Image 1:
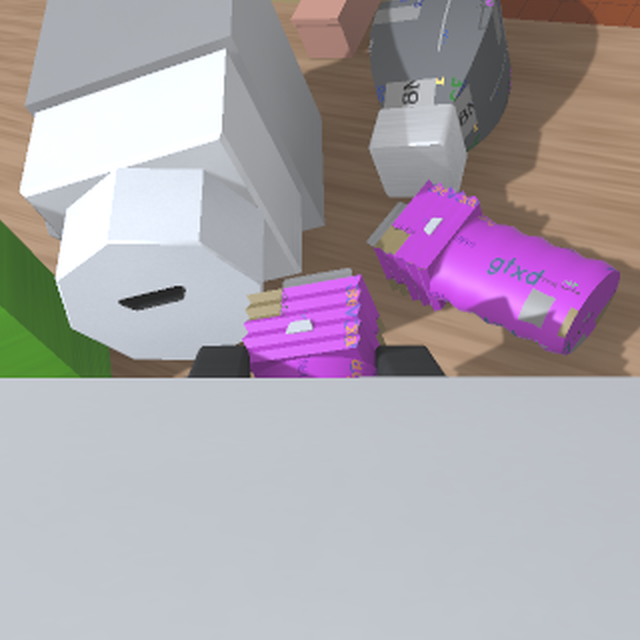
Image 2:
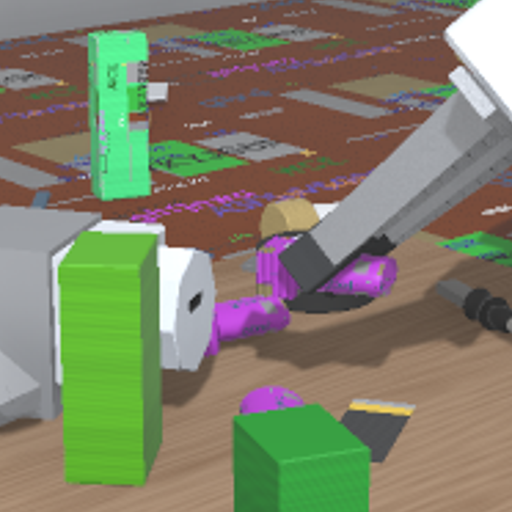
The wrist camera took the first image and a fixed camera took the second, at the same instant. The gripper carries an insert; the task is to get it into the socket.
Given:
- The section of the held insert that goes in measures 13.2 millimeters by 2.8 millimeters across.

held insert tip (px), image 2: (247, 263)
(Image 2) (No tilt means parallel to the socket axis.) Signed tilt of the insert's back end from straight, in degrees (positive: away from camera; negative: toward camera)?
-3.3°
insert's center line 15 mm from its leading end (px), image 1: (316, 346)
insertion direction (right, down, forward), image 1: [0.01, -0.87, 0.49]
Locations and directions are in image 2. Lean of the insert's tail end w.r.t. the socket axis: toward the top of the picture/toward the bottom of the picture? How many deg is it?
down, 0.2 degrees
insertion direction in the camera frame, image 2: [-0.95, -0.07, 0.29]
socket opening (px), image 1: (154, 299)
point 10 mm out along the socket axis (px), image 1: (150, 339)
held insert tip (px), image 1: (319, 277)
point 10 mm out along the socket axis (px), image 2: (222, 305)
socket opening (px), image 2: (195, 302)
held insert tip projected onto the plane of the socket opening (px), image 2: (228, 262)
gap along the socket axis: 7 mm
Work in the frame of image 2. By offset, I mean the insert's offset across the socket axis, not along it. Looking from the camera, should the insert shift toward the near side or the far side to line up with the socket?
Near side
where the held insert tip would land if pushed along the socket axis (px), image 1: (318, 247)
